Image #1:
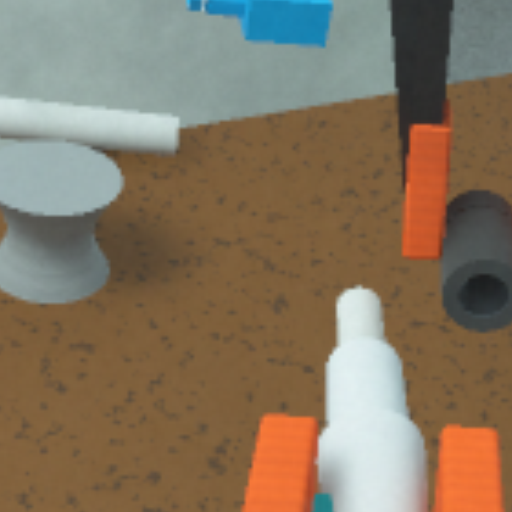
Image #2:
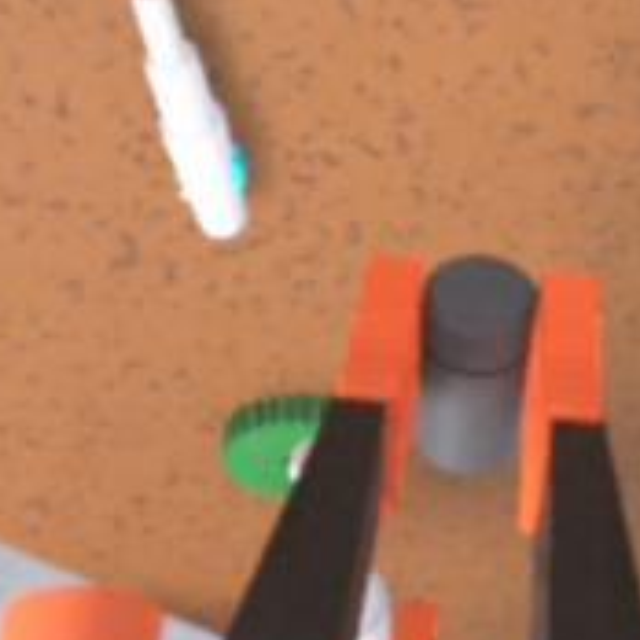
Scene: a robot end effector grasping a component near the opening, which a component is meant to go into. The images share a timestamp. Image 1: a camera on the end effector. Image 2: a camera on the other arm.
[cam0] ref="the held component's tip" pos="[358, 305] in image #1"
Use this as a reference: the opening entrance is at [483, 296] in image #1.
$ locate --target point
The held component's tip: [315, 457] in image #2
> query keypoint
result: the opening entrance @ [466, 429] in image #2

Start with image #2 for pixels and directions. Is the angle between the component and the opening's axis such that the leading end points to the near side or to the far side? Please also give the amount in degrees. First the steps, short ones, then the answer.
Leading end at [315, 457]
10 mm back along its center line: [324, 505]
If it were straight, that would be at [316, 505]
The difference has a component of 0.8 px to the near side
At about 6.63 px/mm, that's 0.8 / 6.63 = 0.1 mm
Its back end leans asin(0.1 / 10) = 1° that way, so its leading end points to the far side
=> 1° to the far side
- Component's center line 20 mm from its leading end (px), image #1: [365, 387]
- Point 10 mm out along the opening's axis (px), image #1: [486, 333]
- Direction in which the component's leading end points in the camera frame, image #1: [-0.07, -0.53, 0.85]
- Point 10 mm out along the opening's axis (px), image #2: [461, 479]
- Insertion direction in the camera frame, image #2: [0.08, -0.77, -0.64]
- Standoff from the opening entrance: 6.8 mm
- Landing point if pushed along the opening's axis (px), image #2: [314, 422]
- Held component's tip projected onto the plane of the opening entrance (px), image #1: [361, 281]
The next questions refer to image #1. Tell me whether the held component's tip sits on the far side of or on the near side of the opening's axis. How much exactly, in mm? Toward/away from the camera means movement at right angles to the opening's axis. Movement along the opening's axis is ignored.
2.2 mm to the near side
